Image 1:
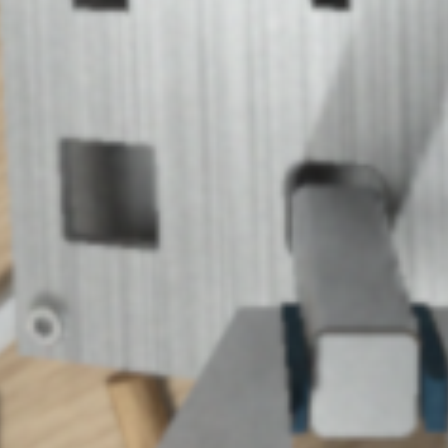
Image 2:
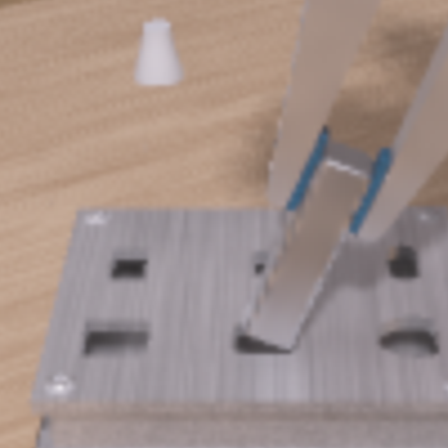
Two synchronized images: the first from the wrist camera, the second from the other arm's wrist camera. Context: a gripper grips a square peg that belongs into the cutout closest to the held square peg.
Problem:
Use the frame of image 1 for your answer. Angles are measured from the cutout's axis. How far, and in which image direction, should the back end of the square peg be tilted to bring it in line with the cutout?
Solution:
21.8° to the left
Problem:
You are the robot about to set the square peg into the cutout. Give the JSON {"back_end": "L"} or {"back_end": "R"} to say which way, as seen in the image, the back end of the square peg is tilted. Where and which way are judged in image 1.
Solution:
{"back_end": "R"}
